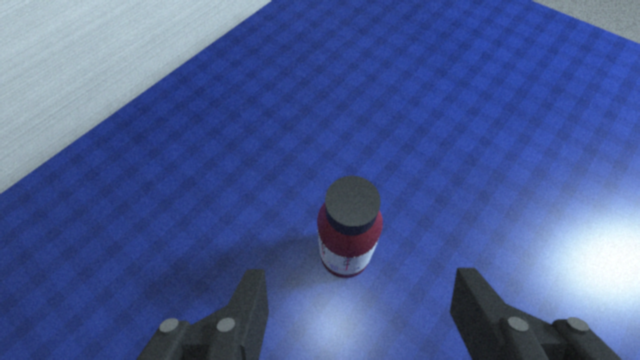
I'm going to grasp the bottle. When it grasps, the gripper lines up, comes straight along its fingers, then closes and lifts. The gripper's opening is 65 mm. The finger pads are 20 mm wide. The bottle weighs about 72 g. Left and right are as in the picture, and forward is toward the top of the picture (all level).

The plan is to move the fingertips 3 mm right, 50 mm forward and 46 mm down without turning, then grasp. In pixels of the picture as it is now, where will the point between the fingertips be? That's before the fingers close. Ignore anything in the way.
(353, 209)

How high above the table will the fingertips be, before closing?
86 mm

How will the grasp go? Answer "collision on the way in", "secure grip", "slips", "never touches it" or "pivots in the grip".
secure grip
